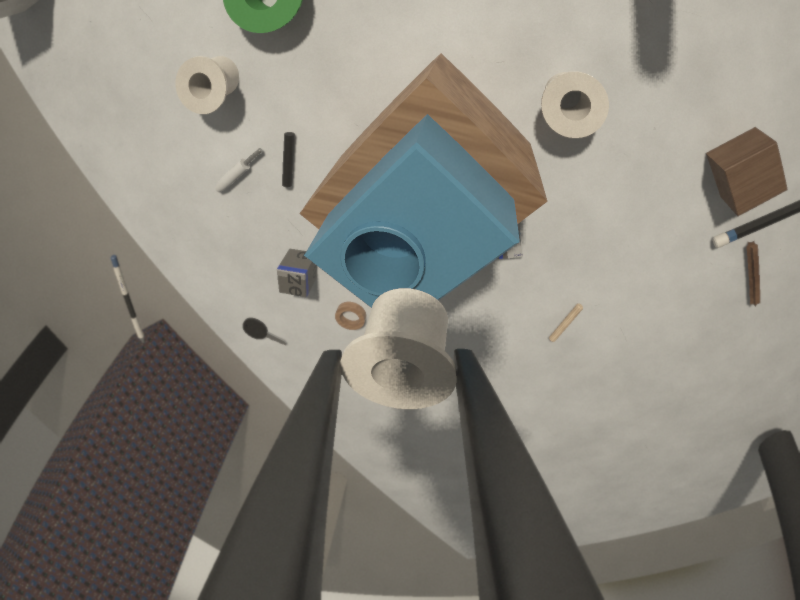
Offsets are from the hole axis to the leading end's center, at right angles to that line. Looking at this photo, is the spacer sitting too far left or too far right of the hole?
It's sitting too far right.

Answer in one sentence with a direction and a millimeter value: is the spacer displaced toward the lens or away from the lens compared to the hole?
It is displaced 2.2 mm away from the lens.

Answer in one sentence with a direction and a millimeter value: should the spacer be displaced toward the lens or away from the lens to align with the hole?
It should be displaced 2.2 mm toward the lens.

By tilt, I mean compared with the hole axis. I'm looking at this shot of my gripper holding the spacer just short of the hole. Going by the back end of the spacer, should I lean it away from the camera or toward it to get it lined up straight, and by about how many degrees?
Toward the camera, 3°
